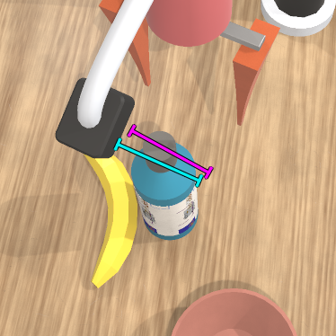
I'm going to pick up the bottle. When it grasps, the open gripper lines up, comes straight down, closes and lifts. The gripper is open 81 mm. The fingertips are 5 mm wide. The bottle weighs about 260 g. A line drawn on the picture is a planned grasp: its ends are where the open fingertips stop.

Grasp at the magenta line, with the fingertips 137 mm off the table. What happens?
It slips out of the fingers as they lift.
